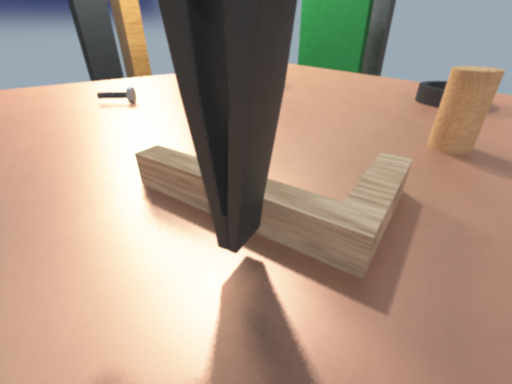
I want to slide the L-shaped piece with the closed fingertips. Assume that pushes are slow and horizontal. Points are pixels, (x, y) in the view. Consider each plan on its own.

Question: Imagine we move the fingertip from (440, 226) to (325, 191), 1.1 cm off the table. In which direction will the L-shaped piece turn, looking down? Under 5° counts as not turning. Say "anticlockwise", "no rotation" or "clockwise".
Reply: anticlockwise

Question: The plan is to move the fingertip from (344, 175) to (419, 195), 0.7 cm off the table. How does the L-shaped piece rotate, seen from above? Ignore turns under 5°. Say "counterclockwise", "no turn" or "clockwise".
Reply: clockwise

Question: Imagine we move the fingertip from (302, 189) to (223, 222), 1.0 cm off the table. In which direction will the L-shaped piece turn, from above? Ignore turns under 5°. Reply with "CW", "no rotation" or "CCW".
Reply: no rotation

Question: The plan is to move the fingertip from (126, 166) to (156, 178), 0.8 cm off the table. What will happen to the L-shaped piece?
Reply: It slides along with almost no turn.
